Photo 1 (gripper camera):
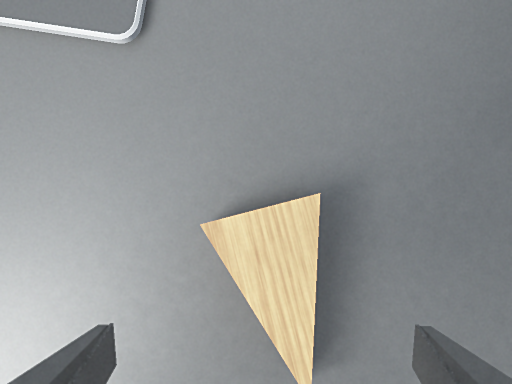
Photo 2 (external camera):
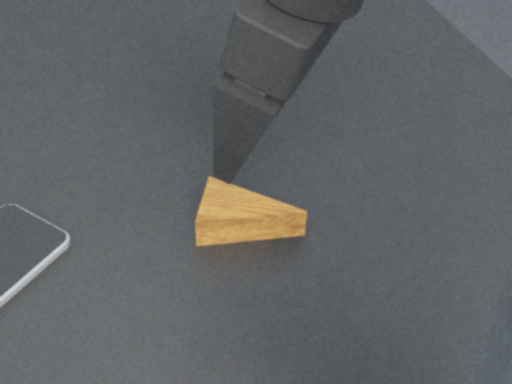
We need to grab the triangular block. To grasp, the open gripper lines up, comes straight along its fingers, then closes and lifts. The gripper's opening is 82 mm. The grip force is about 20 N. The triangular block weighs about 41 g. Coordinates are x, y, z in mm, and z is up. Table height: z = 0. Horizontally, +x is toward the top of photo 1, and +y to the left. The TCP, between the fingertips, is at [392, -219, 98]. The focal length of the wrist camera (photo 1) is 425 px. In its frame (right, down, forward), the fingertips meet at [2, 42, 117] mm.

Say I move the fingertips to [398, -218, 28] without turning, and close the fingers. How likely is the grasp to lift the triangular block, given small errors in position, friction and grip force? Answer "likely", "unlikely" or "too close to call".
too close to call

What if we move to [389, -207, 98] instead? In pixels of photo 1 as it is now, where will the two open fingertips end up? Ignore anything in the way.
[72, 356] and [369, 358]
